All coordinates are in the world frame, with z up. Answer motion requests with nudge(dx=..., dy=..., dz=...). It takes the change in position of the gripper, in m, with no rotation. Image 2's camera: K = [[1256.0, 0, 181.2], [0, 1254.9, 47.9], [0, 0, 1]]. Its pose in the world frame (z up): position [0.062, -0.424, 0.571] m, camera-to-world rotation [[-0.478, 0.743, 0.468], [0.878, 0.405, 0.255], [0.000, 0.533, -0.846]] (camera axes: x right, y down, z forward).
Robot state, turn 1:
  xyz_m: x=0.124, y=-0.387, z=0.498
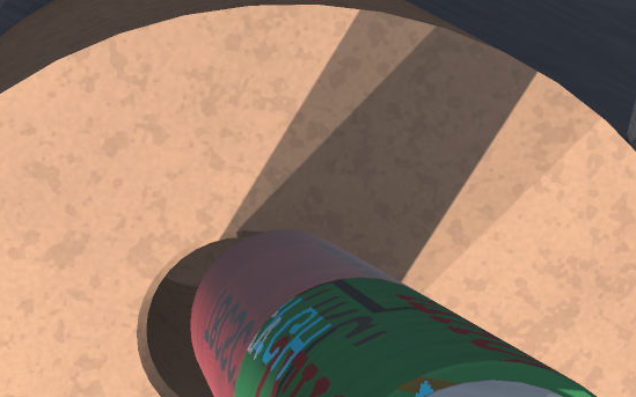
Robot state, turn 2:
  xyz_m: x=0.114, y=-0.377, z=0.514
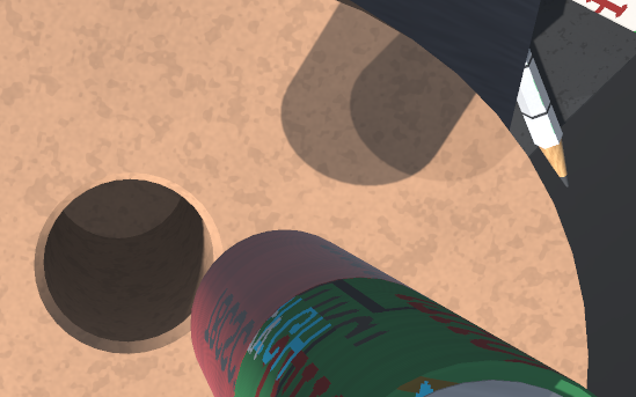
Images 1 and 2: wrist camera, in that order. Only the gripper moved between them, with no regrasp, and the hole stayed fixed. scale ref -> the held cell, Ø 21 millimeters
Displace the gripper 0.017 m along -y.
nudge(dx=0.000, dy=-0.017, dz=0.000)

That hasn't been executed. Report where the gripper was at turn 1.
x=0.124, y=-0.387, z=0.498
